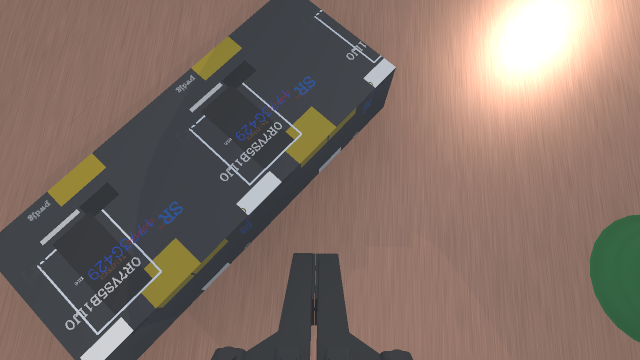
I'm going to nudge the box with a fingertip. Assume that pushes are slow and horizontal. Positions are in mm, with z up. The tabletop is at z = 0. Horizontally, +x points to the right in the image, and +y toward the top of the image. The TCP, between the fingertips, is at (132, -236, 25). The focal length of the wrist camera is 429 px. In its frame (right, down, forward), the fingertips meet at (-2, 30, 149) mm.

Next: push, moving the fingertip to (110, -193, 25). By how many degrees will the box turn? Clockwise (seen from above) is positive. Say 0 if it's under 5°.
-17

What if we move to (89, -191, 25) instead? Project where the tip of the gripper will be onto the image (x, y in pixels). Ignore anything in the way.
(202, 145)

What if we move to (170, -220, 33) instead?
(425, 216)

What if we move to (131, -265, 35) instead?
(308, 357)

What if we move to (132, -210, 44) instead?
(315, 179)
